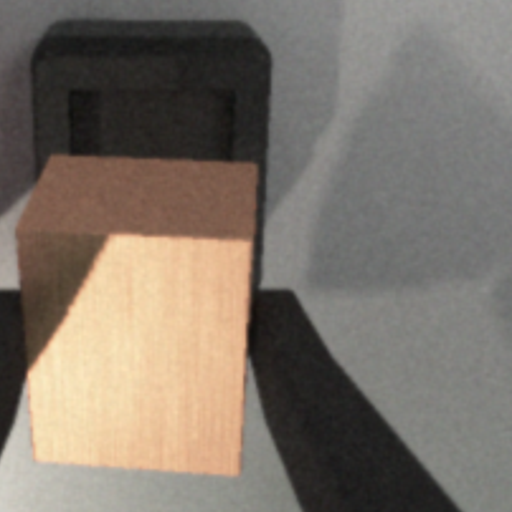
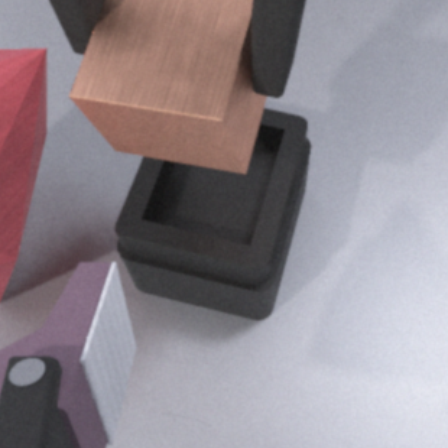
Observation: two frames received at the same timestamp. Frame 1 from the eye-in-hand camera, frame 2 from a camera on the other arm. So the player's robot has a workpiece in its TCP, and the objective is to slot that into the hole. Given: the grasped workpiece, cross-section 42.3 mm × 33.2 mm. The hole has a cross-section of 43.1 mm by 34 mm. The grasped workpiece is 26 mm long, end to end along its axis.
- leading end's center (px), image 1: [154, 272]
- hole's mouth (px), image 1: [151, 191]
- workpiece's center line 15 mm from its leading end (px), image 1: [143, 319]
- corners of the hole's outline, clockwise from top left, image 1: [68, 89], [235, 89], [228, 286], [72, 285]
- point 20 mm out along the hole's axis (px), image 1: [152, 220]
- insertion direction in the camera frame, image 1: [0.00, -0.35, 0.94]
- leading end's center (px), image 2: [203, 86]
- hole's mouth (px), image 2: [216, 172]
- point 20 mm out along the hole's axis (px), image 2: [211, 136]
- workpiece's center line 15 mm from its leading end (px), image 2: [187, 50]
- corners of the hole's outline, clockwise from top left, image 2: [185, 106], [285, 129], [250, 245], [140, 219]
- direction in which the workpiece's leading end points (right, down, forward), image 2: [0.11, 0.31, 0.94]
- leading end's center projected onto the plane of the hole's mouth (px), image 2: [214, 176]
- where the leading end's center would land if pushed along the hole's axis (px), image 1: [151, 198]
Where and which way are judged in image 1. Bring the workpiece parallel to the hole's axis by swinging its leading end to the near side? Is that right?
no
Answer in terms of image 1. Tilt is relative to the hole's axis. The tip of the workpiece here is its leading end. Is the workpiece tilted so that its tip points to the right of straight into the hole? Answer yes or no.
yes
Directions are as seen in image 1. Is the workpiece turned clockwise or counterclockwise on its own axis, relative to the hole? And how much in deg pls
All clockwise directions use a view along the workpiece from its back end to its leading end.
0°
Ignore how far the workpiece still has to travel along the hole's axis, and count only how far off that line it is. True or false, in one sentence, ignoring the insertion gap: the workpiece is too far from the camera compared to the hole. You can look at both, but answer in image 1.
True, it is too far from the camera.
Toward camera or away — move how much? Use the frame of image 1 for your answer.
1.6 mm toward the camera.
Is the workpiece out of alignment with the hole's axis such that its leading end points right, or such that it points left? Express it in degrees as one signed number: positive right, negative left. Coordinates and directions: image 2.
10
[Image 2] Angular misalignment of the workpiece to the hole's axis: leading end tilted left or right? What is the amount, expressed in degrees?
10° right
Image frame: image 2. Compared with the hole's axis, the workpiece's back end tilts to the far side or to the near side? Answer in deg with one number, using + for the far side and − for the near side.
-6
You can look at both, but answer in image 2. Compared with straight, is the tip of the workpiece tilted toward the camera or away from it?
The tip is tilted 6° away from the camera.
